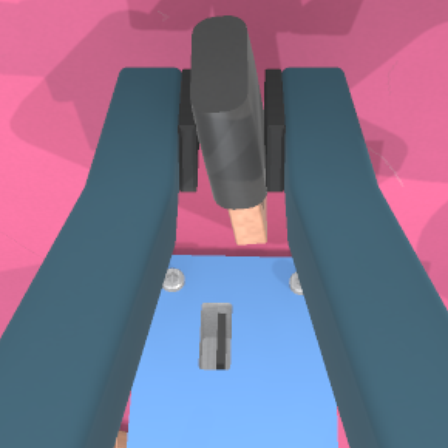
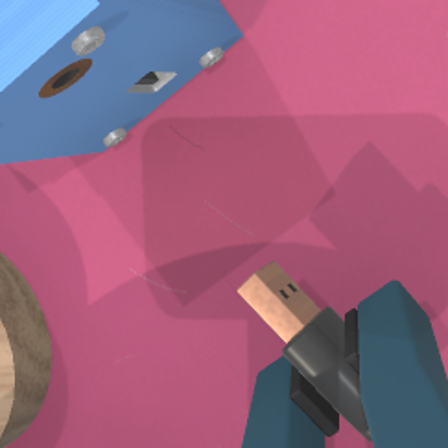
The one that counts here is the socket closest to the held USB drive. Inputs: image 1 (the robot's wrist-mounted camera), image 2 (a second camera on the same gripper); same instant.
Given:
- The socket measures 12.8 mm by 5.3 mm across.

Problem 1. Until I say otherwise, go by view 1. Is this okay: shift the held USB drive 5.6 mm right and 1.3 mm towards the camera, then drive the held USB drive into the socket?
Not yet. That move goes the wrong way. Swing the held USB drive's rear end 8° right, pivoting on its leading end. Move the held USB drive 5.6 mm left and 1.3 mm towards the camera. Then guide it straight in.

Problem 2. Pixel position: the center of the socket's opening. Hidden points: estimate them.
(215, 335)

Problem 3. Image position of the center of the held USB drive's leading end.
(251, 210)

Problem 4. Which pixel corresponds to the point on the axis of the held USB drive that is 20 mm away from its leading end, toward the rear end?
(232, 125)

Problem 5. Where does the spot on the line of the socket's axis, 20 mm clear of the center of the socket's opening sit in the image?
(214, 270)

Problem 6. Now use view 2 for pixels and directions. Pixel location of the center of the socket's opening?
(152, 82)

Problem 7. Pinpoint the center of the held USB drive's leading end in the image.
(255, 274)

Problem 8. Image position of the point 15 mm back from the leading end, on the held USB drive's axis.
(317, 340)

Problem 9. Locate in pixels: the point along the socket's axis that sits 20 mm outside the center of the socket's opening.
(227, 185)

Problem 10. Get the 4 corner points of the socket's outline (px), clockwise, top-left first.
(124, 92), (150, 71), (178, 73), (154, 92)

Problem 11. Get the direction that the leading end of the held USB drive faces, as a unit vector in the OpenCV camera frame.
[-0.69, -0.73, -0.06]

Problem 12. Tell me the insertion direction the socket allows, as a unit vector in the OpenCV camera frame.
[-0.58, -0.81, -0.10]

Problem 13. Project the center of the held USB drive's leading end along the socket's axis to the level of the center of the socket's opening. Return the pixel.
(130, 103)

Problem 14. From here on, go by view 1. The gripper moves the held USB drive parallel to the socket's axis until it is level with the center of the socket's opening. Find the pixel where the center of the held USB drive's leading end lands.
(248, 328)
